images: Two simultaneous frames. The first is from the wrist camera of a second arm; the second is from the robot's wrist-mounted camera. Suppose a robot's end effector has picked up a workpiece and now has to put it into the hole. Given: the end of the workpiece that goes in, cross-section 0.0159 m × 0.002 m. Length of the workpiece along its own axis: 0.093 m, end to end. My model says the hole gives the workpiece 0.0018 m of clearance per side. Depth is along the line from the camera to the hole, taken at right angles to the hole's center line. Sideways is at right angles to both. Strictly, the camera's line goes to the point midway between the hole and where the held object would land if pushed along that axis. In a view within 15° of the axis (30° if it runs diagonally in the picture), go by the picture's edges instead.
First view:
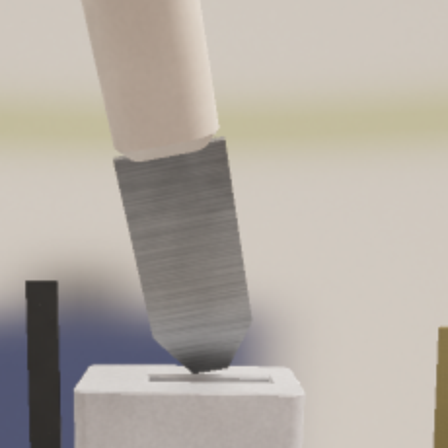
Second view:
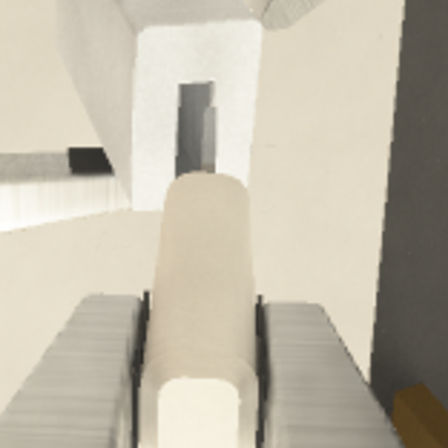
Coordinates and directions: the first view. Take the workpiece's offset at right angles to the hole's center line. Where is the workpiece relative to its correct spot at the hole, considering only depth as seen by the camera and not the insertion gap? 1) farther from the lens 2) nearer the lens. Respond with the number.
1

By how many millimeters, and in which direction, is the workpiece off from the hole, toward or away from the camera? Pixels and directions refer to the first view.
2.7 mm away from the camera

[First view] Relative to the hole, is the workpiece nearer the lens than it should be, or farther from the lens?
Farther

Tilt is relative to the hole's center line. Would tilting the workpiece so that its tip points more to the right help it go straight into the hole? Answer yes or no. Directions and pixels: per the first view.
no

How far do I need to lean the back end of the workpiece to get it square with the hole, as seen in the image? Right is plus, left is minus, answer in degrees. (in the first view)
10.2°

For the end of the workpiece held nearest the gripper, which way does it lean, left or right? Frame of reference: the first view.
left

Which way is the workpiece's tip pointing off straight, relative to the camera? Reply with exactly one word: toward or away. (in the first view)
away

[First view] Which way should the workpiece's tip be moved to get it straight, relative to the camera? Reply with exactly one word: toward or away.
toward

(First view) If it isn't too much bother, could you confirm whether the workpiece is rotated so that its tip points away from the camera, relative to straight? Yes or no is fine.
Yes
